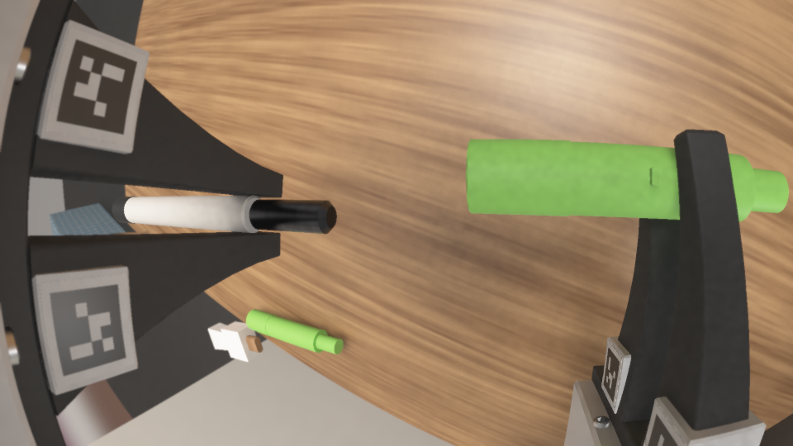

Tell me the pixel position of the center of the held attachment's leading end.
(470, 176)
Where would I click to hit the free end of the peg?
(331, 217)
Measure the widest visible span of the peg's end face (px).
22 px
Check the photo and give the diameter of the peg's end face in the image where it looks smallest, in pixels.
11 px
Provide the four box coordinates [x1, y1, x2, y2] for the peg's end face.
[326, 206, 336, 228]
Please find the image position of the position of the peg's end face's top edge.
(331, 206)
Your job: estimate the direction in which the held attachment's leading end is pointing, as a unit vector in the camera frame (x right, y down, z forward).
[-0.95, -0.03, 0.32]
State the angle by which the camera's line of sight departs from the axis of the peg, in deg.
61°
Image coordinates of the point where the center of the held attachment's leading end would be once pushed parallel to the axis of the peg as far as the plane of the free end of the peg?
(342, 176)
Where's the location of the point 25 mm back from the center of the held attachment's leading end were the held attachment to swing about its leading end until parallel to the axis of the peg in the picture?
(588, 180)
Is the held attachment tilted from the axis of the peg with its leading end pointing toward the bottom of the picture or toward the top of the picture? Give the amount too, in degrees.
0°
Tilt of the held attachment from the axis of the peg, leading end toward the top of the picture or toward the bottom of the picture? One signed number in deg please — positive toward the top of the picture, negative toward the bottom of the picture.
0
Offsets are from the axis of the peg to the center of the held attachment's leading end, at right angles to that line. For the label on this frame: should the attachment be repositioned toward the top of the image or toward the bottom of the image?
Bottom
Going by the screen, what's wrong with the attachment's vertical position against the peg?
It's high
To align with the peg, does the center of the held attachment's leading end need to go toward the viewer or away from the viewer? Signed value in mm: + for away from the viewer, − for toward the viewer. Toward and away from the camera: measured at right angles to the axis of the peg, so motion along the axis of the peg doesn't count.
-5
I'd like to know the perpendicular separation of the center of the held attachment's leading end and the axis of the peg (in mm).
11 mm
